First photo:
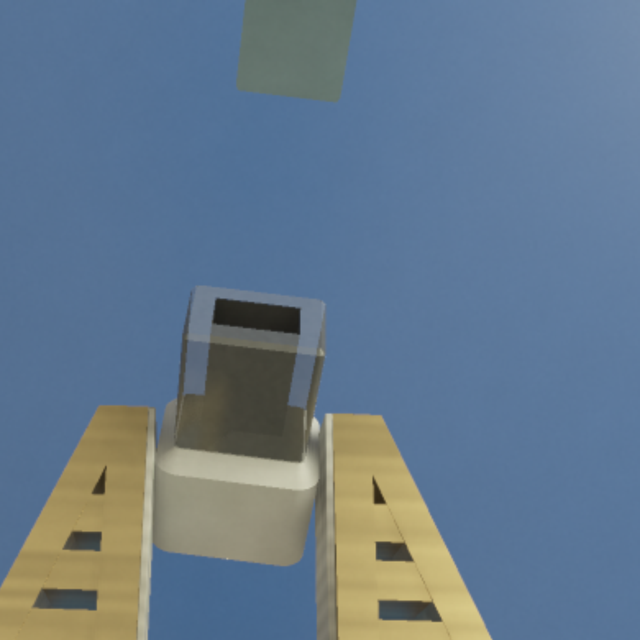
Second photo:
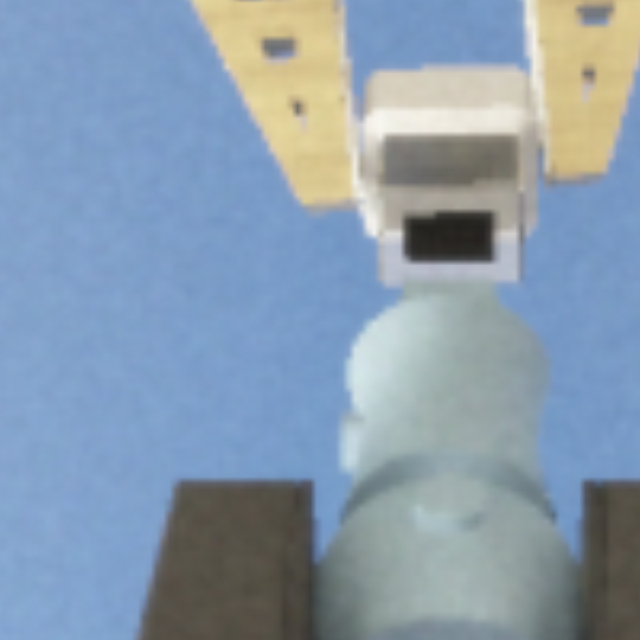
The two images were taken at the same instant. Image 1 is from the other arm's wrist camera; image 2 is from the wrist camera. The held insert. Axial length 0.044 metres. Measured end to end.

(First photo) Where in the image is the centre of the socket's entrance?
(256, 315)
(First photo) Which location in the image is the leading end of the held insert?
(288, 89)
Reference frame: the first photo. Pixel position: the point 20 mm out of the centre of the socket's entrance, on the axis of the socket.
(292, 58)
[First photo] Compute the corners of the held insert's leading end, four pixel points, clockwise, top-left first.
(239, 77), (338, 89), (339, 103), (235, 90)
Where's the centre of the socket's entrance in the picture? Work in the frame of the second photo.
(450, 237)
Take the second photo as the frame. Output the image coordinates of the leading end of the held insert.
(449, 299)
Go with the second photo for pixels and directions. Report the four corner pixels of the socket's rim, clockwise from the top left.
(403, 213), (495, 211), (495, 262), (404, 263)
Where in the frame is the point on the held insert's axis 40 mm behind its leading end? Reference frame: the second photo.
(447, 631)
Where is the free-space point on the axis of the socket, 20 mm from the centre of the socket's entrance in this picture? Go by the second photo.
(449, 347)
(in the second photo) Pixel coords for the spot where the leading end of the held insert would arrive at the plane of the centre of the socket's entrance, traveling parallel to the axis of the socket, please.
(449, 197)
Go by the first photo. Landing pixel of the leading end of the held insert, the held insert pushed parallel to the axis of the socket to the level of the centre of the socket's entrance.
(254, 337)
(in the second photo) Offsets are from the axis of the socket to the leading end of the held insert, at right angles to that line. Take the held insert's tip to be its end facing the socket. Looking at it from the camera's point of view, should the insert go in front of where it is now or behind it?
behind
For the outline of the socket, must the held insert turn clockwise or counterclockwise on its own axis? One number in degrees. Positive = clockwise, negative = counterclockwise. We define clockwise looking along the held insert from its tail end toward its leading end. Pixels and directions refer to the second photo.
-1
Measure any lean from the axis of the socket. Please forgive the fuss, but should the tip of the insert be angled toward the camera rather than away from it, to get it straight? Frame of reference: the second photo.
No
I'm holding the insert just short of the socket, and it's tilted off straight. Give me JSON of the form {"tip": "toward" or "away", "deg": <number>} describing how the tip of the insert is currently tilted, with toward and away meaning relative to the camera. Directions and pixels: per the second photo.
{"tip": "toward", "deg": 5}
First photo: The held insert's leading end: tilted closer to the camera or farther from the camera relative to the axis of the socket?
closer
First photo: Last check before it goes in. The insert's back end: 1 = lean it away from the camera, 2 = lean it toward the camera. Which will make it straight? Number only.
2
